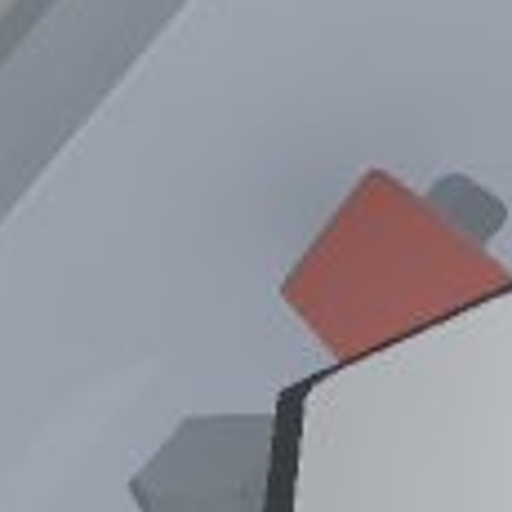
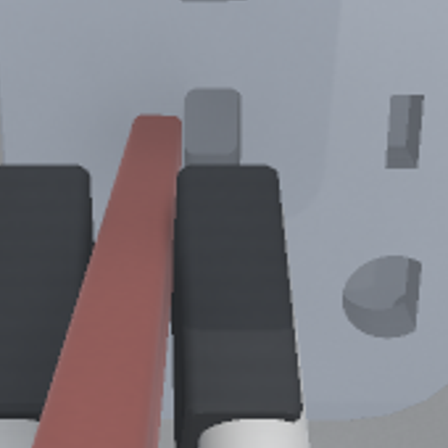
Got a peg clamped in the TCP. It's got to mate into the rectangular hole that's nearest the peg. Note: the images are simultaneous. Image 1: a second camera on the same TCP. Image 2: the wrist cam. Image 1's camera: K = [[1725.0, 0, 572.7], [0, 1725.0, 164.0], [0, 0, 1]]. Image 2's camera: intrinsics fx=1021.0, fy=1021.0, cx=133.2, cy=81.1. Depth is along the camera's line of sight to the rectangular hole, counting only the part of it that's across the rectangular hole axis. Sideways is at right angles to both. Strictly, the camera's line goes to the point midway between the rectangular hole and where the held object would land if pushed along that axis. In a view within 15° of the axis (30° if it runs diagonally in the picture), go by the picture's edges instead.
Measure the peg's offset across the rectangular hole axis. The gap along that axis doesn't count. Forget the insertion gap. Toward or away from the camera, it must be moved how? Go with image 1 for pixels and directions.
Away from the camera
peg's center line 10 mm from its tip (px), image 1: (413, 306)
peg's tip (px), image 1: (355, 248)
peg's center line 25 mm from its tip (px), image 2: (143, 233)
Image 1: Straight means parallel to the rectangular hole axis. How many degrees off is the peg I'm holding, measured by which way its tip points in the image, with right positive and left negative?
-9°
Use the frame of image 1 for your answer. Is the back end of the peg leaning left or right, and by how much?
Right, 9°
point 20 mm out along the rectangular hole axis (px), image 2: (220, 217)
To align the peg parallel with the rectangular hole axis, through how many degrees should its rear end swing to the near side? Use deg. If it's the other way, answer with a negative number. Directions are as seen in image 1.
-6
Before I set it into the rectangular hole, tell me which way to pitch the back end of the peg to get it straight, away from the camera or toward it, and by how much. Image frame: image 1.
Away from the camera by 6°
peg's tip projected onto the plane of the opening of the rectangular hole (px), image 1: (342, 225)
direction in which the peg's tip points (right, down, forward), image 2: [0.07, -0.19, 0.98]
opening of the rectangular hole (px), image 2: (212, 133)
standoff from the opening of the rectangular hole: 0.0031 m
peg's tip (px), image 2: (156, 159)
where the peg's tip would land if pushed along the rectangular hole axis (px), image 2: (157, 148)
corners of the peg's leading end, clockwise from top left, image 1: (373, 162), (434, 206), (337, 333), (274, 292)
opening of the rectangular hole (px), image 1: (429, 249)
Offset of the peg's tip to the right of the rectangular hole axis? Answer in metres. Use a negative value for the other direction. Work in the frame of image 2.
-0.0066
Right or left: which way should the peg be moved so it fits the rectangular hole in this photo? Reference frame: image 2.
right
